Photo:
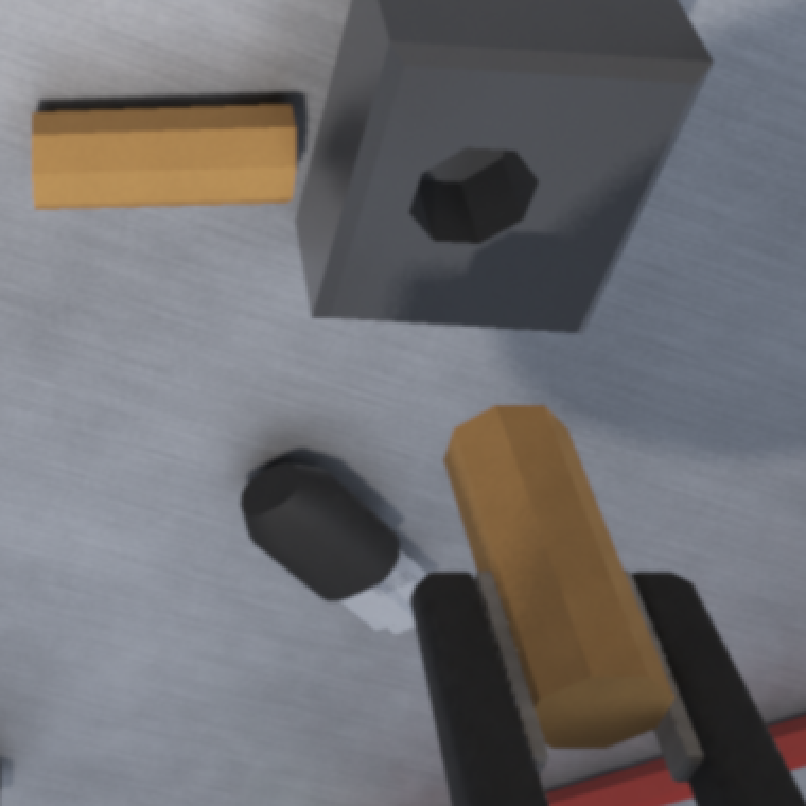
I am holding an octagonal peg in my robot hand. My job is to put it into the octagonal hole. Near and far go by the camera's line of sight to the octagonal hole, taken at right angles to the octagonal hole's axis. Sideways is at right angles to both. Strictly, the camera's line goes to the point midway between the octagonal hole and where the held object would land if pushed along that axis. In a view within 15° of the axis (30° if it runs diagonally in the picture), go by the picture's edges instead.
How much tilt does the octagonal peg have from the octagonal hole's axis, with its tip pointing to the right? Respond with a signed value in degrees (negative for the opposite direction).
-2
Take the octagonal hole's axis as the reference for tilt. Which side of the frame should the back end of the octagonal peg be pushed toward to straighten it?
Left
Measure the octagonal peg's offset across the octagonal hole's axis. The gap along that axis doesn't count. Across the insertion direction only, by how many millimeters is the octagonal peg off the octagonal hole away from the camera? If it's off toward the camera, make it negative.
+7 mm
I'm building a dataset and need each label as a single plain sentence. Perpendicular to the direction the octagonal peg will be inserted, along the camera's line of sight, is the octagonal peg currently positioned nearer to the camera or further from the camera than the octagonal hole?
It is positioned further from the camera.
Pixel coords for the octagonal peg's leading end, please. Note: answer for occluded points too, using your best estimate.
[504, 444]
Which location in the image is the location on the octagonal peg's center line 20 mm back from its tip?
[558, 598]
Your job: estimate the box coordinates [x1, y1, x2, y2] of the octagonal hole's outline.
[410, 148, 536, 243]
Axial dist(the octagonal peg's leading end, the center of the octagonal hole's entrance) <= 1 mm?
no
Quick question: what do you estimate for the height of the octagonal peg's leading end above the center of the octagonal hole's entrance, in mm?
31 mm
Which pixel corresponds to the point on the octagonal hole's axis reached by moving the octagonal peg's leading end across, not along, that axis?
[534, 390]
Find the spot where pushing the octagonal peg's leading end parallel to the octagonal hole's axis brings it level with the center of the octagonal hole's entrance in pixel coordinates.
[449, 251]
